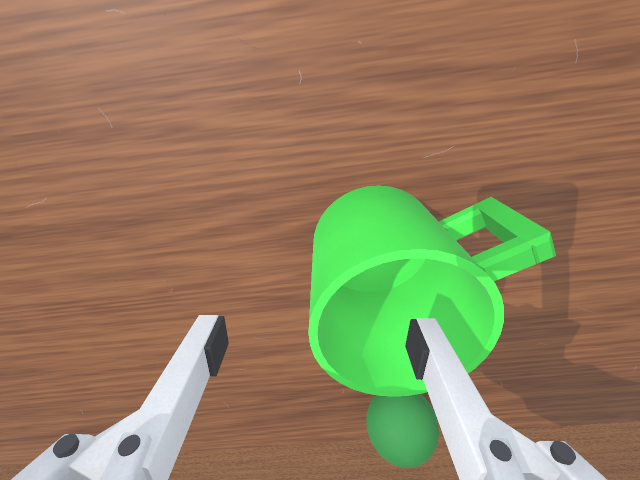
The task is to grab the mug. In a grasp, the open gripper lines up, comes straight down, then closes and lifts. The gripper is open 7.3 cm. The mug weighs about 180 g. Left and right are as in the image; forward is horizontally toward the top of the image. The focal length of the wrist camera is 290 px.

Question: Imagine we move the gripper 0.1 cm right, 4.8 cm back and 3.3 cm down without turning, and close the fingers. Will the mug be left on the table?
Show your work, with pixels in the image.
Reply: Open fingertips: (256, 351) and (382, 353)
Their height above the table: 4.0 cm
Way in: clear.
Between the pads: nothing. They close 0.6 cm to the side of it.
Answer: Yes
